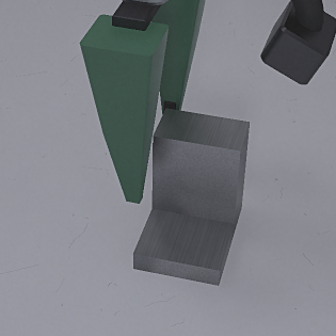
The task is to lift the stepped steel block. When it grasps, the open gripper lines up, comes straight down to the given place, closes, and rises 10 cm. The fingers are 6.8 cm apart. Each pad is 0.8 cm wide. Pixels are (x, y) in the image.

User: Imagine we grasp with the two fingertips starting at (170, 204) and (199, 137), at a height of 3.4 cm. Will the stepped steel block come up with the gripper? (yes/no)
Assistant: yes
